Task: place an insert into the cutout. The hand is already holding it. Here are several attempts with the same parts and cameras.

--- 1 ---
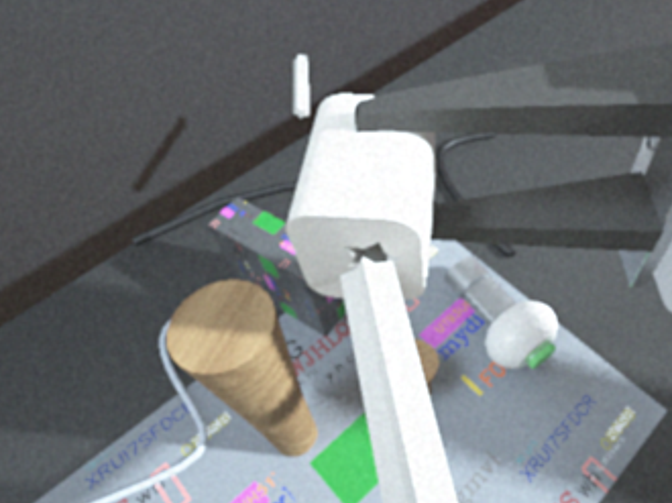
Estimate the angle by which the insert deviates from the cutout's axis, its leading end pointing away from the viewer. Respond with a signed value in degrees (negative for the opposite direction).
10.8
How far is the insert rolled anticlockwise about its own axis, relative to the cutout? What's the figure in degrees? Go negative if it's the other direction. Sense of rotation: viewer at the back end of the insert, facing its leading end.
22.0
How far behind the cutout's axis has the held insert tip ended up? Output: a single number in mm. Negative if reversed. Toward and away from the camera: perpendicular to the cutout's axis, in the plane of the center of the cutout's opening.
3
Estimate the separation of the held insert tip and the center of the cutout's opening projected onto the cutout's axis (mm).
2 mm

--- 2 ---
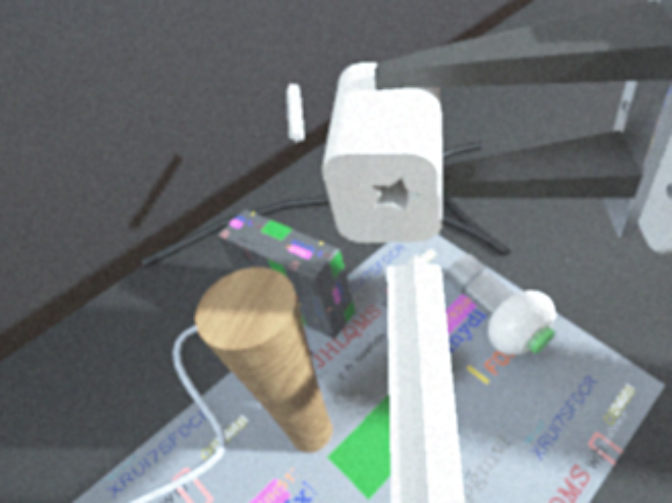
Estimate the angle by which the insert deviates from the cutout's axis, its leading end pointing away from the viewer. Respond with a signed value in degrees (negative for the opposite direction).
5.7
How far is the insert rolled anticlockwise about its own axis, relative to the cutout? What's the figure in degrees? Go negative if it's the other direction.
12.1
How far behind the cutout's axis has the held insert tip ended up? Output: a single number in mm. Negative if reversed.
-2
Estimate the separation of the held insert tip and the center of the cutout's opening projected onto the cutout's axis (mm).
25 mm

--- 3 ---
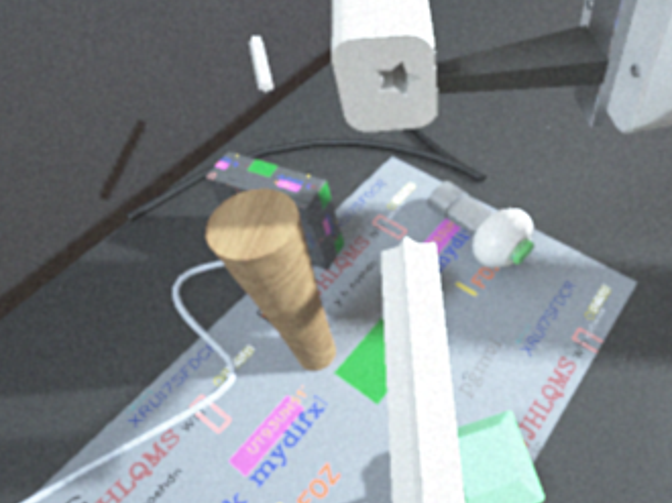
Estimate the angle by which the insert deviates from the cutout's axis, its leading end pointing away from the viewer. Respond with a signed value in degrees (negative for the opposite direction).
0.0
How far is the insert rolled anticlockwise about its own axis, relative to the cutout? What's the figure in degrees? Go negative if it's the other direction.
22.7
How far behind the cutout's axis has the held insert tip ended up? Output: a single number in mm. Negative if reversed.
-6
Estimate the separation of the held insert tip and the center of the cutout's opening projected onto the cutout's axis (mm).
65 mm

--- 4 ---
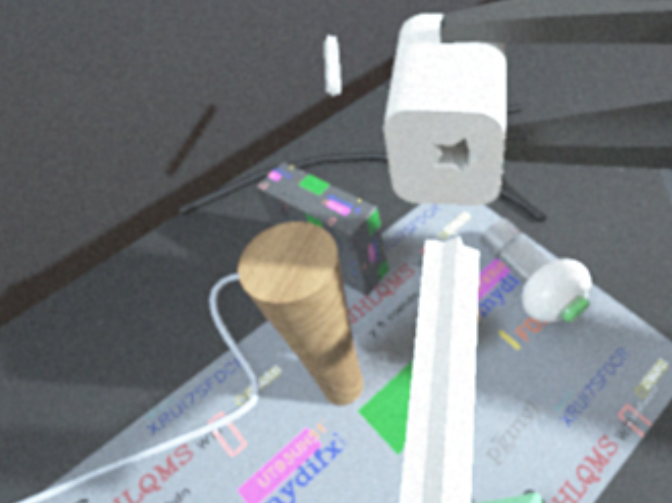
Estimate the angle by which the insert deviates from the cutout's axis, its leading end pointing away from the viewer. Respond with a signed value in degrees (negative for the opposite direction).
0.0
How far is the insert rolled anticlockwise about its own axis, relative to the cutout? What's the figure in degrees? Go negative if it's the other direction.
0.0
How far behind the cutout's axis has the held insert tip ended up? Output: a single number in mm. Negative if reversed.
0
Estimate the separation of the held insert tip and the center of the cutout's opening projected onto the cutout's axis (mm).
28 mm

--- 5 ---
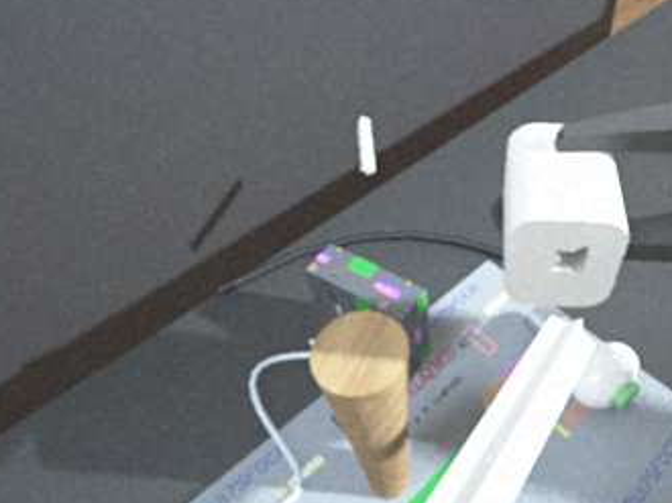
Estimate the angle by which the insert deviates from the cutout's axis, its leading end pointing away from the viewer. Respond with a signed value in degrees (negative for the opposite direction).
23.2
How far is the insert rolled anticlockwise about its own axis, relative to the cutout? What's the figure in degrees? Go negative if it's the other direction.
2.8
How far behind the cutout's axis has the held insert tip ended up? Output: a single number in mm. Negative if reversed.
4
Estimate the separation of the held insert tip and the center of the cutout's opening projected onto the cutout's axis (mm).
19 mm

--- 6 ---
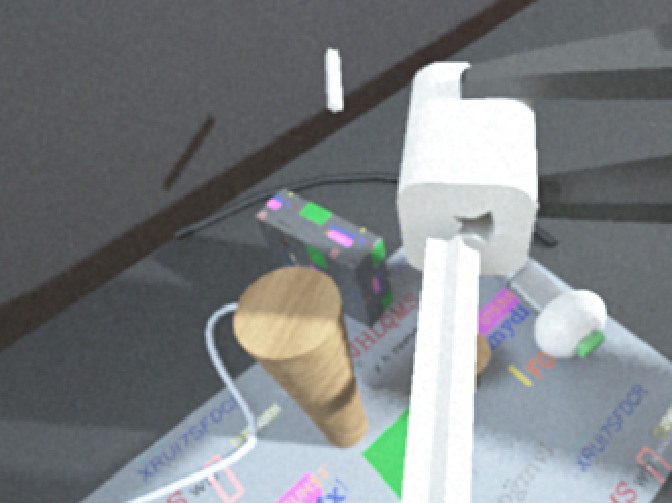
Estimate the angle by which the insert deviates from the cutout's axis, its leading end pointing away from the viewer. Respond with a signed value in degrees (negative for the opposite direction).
0.0
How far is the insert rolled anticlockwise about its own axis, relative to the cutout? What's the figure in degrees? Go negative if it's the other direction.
-5.6
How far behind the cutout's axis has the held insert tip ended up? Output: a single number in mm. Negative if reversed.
4
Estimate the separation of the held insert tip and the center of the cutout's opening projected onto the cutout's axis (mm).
4 mm

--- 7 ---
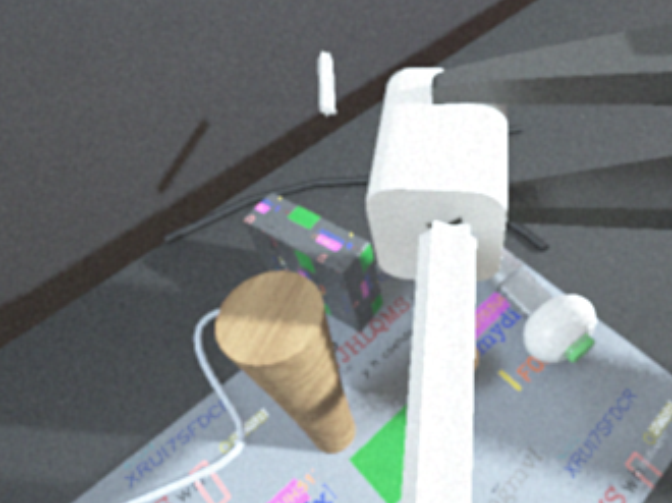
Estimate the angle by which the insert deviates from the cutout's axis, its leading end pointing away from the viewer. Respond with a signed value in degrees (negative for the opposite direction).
-8.7
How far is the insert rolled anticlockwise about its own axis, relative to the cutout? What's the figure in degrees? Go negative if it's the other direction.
-26.4
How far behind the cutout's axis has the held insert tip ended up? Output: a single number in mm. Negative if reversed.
-4
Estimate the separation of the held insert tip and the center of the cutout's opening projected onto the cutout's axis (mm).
3 mm

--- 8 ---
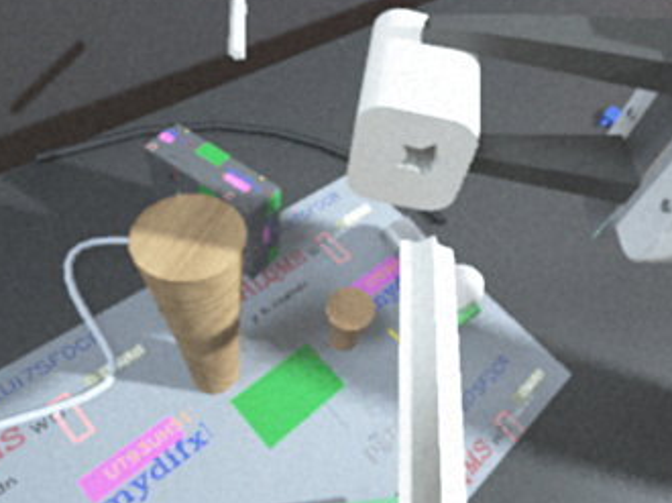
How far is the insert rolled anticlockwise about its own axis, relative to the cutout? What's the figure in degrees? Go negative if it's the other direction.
9.4
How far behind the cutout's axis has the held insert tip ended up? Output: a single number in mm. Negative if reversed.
0
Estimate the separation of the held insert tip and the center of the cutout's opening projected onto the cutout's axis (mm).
26 mm
